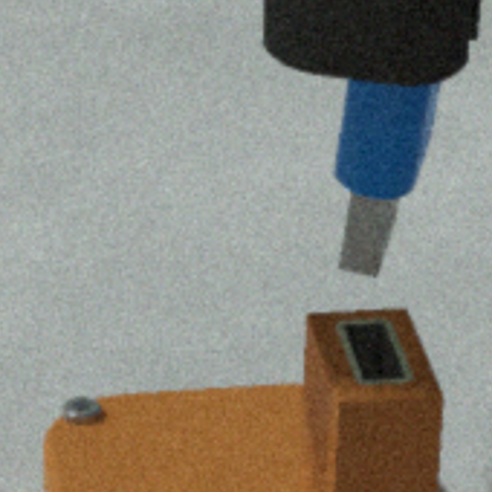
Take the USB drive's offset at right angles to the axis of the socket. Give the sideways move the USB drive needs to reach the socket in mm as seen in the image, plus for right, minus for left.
+1 mm

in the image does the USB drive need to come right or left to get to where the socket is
right

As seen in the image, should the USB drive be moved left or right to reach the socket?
Right

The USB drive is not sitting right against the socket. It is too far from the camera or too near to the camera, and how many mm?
Too far from the camera, by 5 mm.

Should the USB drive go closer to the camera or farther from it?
Closer

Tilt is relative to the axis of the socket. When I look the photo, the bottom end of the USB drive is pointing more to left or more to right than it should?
left

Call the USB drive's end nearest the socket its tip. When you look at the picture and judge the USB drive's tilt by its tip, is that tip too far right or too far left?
The tip is too far left.

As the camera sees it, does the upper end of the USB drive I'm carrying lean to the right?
Yes

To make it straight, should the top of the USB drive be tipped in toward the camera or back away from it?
It should be tipped 6 degrees back away from the camera.

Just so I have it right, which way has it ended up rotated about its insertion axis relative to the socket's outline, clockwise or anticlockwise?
Clockwise

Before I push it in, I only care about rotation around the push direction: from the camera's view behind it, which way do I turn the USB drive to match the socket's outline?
Counterclockwise

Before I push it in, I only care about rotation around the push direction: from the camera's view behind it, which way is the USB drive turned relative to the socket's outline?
Clockwise
